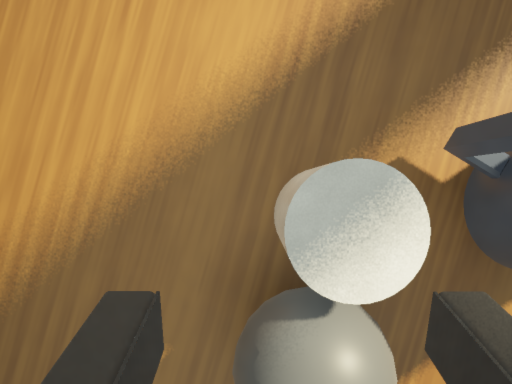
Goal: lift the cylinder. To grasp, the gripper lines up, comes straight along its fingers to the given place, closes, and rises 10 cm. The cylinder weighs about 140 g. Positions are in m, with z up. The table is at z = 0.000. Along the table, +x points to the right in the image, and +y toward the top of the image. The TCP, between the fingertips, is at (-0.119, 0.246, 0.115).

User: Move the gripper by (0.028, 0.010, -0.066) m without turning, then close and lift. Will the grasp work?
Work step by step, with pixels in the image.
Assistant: Open fingertips: (267, 239) and (421, 239)
Their height above the table: 0.048 m
Way in: clear.
The fingers overlap it by 0.025 m from their tips.
Width at the pads: 0.051 m
Once gripped, the pads press on it head-on.
Weight: about 140 g
Center of mass: (336, 222)
The pads can hold that.
Answer: Yes

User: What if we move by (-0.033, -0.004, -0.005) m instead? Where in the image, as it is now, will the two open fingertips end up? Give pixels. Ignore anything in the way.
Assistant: (36, 328) and (288, 329)

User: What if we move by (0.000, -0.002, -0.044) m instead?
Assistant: (192, 281) and (371, 282)
